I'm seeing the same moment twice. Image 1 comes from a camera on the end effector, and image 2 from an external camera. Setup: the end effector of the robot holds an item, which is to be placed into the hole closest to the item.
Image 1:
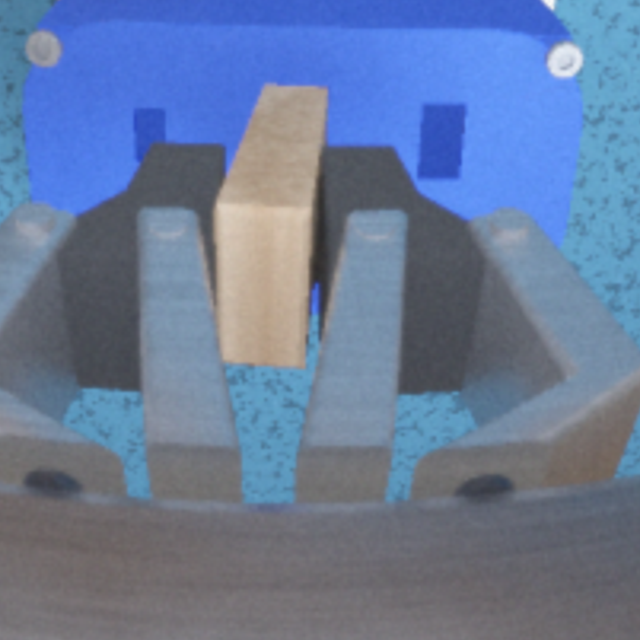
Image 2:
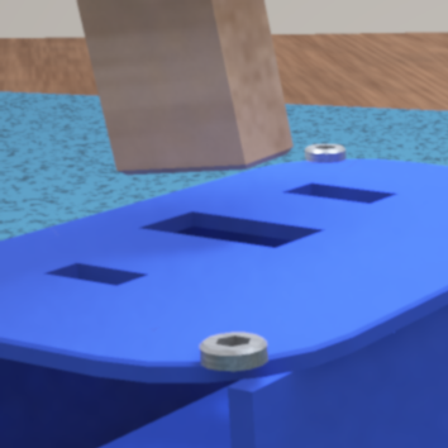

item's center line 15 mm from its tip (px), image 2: [181, 52]
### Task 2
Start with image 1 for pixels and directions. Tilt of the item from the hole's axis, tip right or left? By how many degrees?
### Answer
3 degrees right
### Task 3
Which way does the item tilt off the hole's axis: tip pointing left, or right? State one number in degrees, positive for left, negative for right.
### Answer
-3
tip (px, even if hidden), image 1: [295, 145]
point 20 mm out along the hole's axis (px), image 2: [223, 79]
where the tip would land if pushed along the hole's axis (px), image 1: [295, 123]
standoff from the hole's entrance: 8.4 mm
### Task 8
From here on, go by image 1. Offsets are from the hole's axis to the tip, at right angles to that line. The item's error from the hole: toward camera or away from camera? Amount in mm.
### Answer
Toward camera, 3.6 mm.
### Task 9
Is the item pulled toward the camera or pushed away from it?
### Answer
pulled
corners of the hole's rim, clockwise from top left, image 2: [137, 227], [192, 211], [325, 229], [275, 248]
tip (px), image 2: [206, 164]
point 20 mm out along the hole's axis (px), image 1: [293, 197]
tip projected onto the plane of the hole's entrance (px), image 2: [210, 225]
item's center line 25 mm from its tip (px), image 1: [282, 200]
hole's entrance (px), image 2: [232, 228]
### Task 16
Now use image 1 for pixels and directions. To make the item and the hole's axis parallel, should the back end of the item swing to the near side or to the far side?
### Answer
far side
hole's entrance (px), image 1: [295, 141]
